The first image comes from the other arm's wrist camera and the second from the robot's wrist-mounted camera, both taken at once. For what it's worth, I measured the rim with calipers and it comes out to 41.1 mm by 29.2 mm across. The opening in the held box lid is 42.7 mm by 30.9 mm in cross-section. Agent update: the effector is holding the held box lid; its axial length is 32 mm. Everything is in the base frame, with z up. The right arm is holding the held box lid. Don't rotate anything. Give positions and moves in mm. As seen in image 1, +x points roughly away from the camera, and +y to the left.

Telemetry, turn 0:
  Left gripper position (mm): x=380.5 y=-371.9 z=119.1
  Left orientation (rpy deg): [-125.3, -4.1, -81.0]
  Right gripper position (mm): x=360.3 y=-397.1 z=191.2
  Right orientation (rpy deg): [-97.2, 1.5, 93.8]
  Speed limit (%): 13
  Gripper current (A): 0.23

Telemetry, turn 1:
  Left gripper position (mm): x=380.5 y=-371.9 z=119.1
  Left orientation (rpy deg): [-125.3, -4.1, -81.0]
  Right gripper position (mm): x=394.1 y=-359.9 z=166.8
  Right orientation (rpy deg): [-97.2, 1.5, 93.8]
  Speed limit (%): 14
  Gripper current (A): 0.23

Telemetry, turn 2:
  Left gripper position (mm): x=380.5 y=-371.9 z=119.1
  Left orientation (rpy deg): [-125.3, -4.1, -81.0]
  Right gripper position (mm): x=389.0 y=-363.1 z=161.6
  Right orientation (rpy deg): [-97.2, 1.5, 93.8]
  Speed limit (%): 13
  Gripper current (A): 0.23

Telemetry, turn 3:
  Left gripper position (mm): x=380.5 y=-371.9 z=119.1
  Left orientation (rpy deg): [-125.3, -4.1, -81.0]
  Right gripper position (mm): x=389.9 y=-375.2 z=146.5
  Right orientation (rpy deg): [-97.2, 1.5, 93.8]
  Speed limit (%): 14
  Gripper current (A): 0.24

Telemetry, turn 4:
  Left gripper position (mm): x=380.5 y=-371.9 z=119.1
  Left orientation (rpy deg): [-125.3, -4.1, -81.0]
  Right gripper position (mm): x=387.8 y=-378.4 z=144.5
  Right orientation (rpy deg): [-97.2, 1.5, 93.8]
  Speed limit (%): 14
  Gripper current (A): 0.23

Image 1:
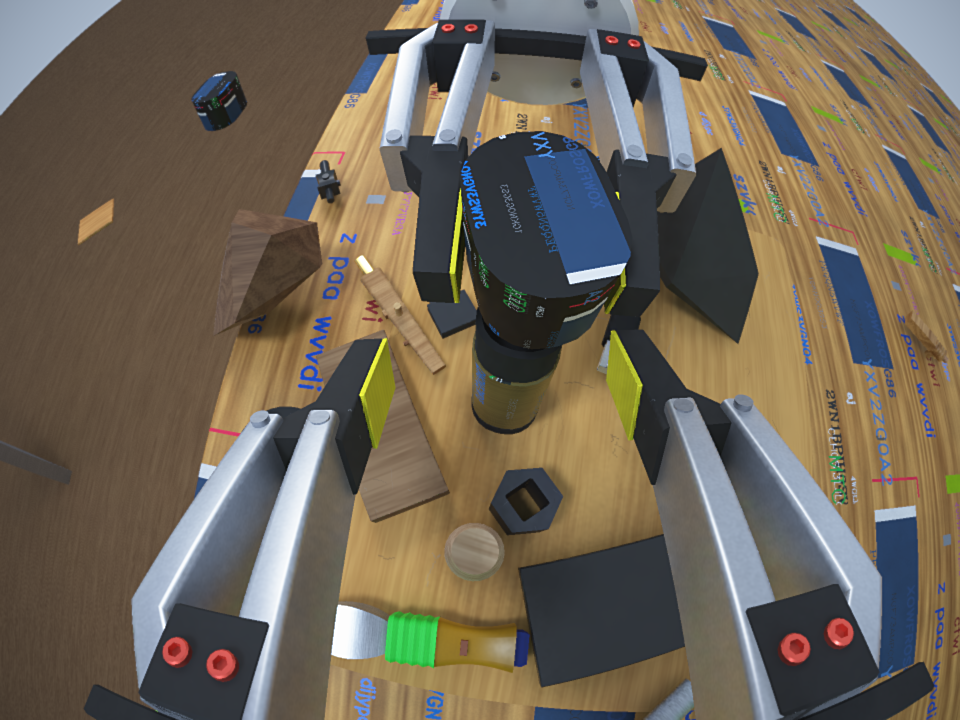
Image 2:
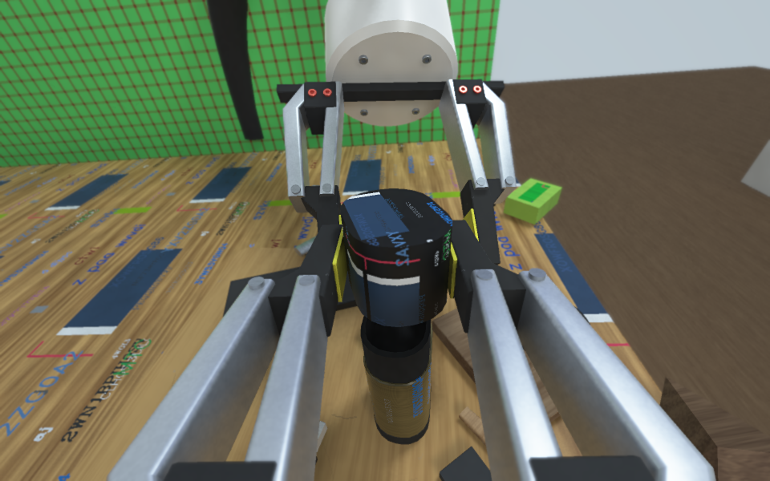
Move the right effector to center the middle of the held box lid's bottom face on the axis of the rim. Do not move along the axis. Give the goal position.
x=389.0 y=-378.5 z=144.5

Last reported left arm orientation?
[-125.3, -4.1, -81.0]

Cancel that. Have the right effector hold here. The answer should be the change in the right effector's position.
x=0.0 y=0.0 z=0.0
